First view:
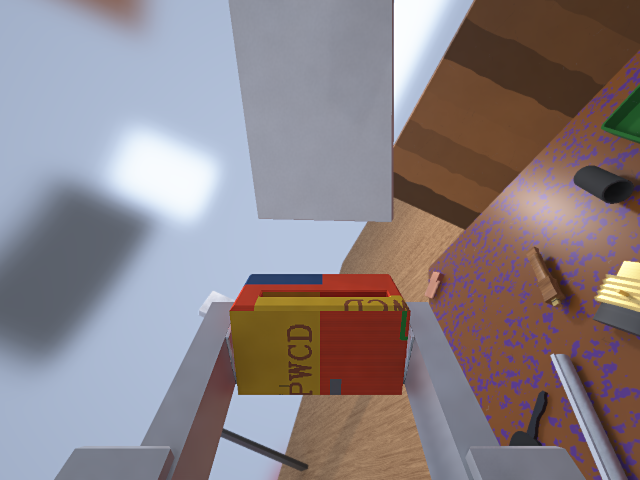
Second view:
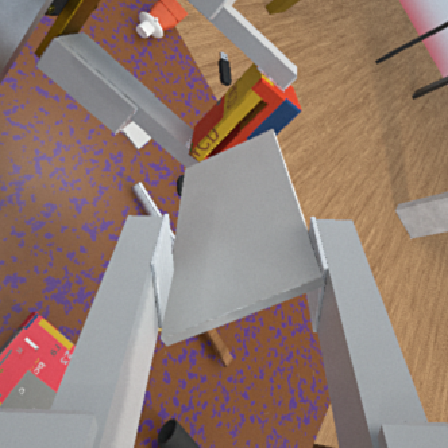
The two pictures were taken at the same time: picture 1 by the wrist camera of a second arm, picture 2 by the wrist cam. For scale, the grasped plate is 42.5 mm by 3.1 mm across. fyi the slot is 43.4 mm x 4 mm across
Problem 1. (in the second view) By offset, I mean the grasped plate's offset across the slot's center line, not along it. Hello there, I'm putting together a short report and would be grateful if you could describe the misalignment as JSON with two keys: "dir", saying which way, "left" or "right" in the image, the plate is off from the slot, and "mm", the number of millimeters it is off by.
{"dir": "left", "mm": 2.5}
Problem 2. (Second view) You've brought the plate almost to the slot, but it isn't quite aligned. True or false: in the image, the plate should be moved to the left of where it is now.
False
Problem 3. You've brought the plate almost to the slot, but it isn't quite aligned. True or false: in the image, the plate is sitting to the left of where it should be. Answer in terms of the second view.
True
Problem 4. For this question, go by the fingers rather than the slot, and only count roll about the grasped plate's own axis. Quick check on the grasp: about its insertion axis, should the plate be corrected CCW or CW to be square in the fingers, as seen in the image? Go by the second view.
CW
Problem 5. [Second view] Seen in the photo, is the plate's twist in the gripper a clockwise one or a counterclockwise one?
It's a counterclockwise twist.
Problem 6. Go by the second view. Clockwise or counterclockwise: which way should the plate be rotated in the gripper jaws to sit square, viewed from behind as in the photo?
Clockwise
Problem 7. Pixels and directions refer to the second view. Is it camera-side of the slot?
Yes.
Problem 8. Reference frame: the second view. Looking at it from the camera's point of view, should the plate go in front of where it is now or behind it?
behind
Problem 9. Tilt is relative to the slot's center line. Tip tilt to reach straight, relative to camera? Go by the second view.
3° toward the camera.
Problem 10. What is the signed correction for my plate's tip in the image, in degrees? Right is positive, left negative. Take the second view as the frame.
3°
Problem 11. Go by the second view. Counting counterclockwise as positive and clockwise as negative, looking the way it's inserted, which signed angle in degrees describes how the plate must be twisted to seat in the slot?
23°
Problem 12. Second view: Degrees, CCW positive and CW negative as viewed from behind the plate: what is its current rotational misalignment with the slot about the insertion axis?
-23°
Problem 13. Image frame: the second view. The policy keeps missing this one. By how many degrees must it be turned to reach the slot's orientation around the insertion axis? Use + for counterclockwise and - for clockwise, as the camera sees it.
23°
